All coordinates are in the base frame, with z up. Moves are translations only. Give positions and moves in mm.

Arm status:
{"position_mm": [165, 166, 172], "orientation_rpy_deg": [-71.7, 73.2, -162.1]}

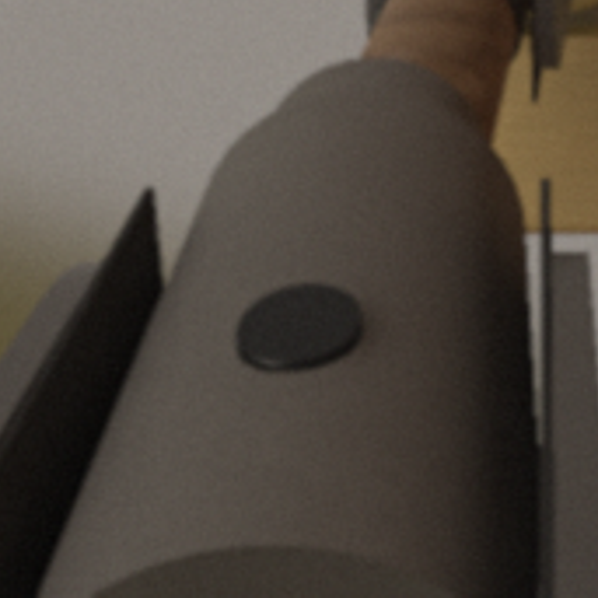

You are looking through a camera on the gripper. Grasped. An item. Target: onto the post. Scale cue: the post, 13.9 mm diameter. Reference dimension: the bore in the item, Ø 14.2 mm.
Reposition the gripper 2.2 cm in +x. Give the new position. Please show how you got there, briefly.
Now at [165, 166, 172]
Move by [22, 0, 0]
x: 165 + 22 = 187
y: 166 + 0 = 166
z: 172 + 0 = 172
Answer: [187, 166, 172]
